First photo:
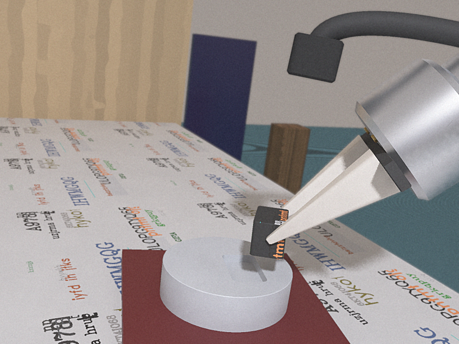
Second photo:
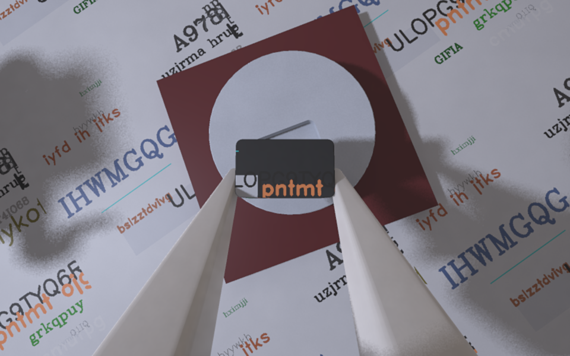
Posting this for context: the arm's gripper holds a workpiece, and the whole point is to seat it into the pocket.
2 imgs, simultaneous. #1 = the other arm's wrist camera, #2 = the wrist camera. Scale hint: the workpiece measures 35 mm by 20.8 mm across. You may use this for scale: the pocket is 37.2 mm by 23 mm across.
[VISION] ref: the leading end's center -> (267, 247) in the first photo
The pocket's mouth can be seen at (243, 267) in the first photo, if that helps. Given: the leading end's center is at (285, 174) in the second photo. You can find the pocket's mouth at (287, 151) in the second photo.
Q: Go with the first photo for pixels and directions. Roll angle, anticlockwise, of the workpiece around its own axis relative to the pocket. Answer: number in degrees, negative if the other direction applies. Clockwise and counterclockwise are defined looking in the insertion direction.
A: -20
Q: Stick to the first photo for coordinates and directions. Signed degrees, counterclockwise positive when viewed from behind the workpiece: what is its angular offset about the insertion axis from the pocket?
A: -20
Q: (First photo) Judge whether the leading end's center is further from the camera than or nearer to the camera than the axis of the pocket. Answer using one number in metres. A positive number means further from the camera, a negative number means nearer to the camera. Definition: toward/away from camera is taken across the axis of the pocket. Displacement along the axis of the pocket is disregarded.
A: -0.0008
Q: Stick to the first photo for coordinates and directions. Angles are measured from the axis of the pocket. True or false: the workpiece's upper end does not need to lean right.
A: false
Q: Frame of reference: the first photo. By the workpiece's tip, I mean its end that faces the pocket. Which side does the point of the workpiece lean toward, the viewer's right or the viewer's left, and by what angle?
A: The viewer's right, 2°
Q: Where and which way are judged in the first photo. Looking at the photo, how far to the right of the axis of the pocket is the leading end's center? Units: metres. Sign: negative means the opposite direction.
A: 0.0135
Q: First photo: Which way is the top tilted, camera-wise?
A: Away from the camera.
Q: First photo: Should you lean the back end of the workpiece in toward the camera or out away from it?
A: toward
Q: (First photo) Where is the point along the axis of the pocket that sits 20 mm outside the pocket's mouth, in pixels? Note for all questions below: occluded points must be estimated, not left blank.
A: (247, 239)
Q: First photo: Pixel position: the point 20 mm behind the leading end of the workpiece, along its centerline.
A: (271, 218)
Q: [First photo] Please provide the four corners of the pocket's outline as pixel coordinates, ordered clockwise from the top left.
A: (221, 254), (253, 255), (268, 281), (232, 281)
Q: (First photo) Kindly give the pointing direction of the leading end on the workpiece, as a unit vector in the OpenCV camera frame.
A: [-0.10, 0.97, 0.23]
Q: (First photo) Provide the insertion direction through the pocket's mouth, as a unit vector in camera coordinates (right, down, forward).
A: [-0.12, 0.95, 0.27]
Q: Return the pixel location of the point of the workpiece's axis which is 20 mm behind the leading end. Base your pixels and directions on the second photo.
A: (285, 168)
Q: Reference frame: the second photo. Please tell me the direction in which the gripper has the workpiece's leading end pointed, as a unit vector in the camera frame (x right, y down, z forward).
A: [0.00, 0.10, 1.00]
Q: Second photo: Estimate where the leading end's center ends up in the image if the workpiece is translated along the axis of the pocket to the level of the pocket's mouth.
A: (286, 177)
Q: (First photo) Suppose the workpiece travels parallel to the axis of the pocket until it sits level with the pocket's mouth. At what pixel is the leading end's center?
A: (264, 271)
